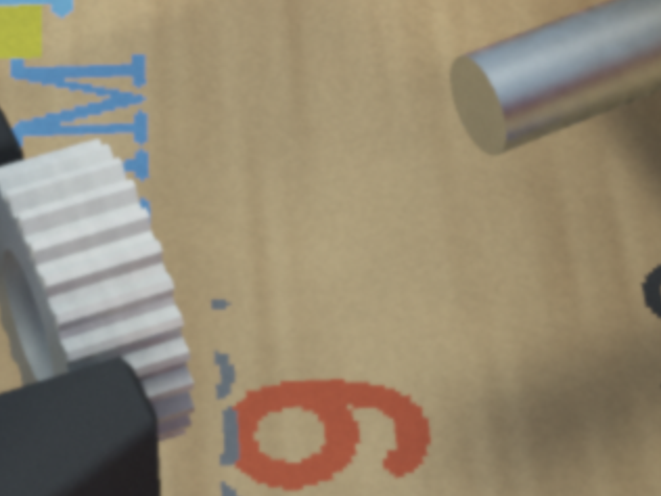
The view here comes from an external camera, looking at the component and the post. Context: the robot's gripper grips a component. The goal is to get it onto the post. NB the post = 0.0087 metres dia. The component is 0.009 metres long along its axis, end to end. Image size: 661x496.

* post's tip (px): (477, 105)
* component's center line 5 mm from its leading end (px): (76, 306)
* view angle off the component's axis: 78°
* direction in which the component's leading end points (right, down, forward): [0.91, -0.27, 0.32]
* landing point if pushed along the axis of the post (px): (493, 146)
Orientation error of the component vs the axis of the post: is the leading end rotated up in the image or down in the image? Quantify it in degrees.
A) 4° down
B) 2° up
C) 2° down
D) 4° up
A
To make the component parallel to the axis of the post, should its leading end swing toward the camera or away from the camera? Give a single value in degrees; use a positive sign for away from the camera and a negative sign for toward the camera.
4
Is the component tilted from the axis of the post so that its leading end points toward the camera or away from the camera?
toward
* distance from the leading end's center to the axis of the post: 3.5 mm
